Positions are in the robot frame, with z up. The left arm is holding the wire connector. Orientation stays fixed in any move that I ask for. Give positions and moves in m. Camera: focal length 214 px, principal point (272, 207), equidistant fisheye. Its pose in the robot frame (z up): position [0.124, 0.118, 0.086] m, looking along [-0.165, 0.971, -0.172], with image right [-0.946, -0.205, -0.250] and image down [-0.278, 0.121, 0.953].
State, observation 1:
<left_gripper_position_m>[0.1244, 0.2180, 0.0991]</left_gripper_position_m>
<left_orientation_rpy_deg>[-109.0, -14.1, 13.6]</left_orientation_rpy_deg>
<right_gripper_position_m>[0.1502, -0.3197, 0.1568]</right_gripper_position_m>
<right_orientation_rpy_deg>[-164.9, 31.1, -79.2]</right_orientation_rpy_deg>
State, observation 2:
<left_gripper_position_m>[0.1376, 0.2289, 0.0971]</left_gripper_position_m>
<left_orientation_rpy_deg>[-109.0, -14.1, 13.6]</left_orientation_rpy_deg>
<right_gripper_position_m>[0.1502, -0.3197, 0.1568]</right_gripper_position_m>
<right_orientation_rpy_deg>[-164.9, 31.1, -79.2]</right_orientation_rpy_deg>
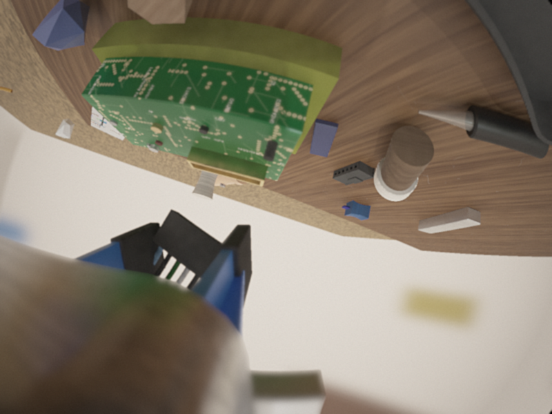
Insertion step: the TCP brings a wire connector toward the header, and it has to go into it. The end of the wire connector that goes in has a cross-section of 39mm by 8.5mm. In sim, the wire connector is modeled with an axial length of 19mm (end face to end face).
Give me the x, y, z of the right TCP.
[0.1502, -0.3197, 0.1568]
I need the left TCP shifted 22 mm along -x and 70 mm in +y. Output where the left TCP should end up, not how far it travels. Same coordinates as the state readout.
[0.1156, 0.2989, 0.0971]
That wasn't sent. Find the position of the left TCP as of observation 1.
[0.1244, 0.2180, 0.0991]
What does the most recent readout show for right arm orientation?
[-164.9, 31.1, -79.2]
